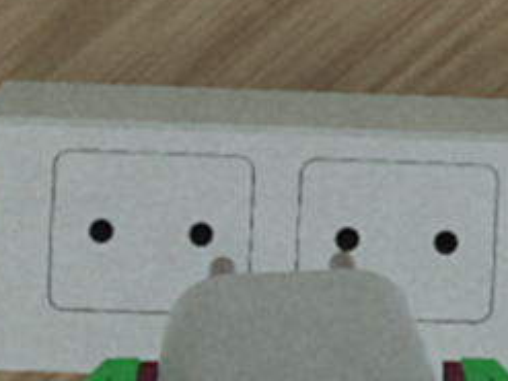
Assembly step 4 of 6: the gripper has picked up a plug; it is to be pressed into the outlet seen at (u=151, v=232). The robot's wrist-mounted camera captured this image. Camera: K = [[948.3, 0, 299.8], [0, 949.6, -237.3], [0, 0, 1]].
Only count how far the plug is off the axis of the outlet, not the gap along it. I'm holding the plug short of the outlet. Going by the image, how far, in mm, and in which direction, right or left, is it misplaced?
23.3 mm, right

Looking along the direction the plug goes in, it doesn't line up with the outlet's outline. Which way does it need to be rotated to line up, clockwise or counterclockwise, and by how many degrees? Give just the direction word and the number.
clockwise 3

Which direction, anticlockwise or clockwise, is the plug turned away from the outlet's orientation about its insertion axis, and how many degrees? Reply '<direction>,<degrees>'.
anticlockwise,3

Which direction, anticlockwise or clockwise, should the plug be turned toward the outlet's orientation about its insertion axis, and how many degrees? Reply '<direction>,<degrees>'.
clockwise,3

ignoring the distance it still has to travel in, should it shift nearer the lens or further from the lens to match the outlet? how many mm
further from the lens, 12.5 mm

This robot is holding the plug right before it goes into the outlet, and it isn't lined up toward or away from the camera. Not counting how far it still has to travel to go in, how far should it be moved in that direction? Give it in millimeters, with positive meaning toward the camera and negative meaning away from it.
-12.5 mm

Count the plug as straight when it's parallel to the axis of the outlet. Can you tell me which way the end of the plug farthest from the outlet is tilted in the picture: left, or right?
Right
